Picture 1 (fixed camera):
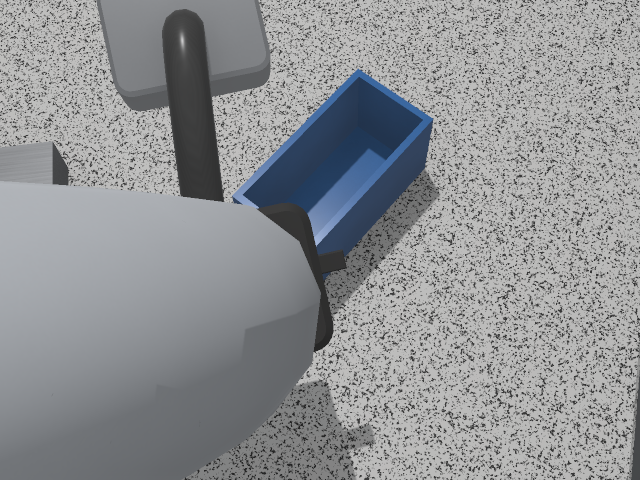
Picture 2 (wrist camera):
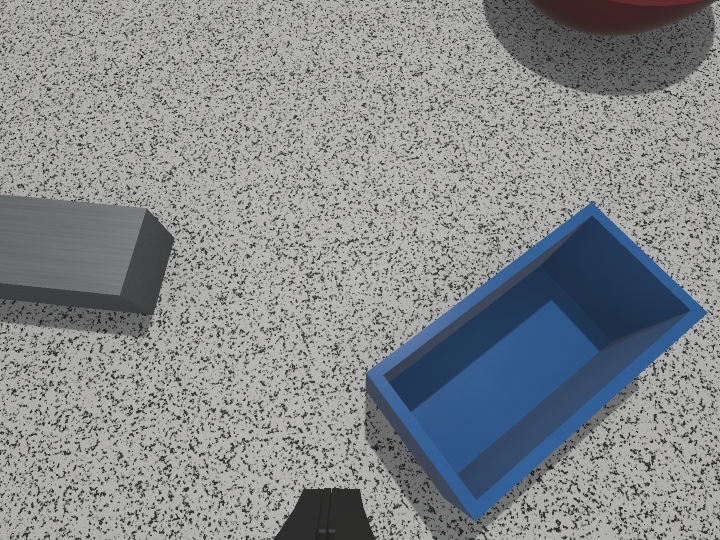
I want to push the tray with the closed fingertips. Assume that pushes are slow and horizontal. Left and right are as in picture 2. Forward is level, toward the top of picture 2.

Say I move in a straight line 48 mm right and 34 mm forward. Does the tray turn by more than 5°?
No.
